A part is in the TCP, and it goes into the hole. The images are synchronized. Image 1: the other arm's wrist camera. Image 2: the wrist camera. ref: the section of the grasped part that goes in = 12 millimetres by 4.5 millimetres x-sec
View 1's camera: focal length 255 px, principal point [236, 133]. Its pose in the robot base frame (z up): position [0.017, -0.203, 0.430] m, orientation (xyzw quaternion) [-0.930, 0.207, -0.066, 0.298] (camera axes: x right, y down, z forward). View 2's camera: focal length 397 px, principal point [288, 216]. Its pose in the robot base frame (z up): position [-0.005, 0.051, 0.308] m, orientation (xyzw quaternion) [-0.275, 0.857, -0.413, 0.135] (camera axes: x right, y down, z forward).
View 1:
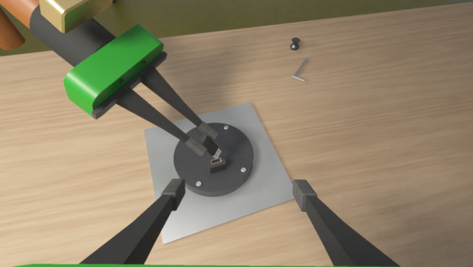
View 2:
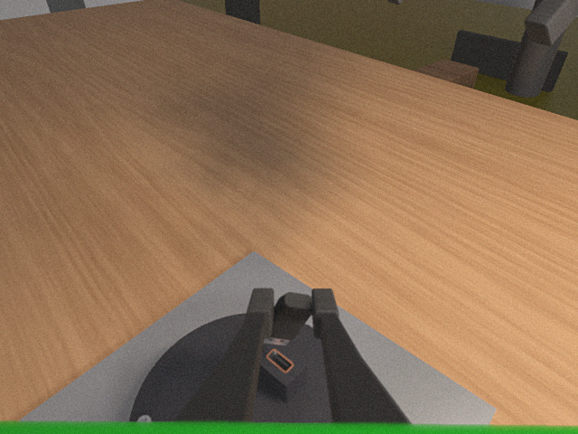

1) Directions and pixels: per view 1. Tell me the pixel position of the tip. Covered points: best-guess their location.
[217, 154]
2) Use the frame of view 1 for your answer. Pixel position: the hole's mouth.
[216, 161]
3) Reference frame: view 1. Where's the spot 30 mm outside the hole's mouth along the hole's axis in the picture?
[214, 149]
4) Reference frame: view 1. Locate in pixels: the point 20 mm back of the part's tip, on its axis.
[211, 148]
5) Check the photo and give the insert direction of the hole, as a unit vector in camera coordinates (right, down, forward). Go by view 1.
[0.00, 0.58, 0.81]
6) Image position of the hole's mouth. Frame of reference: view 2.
[279, 360]
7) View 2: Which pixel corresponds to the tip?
[274, 339]
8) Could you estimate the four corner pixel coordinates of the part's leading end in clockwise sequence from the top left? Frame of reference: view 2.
[262, 333], [286, 336], [285, 345], [261, 342]
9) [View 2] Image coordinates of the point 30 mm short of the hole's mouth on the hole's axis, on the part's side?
[278, 323]
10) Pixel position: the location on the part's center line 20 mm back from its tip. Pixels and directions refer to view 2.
[283, 324]
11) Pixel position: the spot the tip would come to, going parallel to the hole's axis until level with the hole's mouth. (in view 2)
[274, 357]
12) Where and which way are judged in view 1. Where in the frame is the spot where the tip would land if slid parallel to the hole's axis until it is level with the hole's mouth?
[218, 160]
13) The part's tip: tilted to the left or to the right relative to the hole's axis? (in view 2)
Left
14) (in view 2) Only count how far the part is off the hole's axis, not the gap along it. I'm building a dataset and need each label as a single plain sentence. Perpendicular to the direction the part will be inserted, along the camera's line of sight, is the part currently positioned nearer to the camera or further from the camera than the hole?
It is positioned further from the camera.
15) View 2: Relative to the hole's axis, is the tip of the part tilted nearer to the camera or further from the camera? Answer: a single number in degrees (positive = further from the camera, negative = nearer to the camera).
15
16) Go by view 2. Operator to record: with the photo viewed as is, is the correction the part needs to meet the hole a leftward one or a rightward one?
Rightward
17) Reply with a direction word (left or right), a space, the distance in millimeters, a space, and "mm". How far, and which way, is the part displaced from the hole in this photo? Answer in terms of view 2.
left 2.4 mm
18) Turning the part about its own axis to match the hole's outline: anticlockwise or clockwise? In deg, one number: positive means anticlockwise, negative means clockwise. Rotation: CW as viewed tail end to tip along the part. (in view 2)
-41
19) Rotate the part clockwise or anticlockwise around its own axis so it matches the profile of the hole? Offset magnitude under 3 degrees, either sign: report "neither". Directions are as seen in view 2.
Clockwise
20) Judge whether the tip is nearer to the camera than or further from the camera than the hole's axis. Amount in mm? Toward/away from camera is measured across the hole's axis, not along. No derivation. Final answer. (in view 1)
0.7 mm further
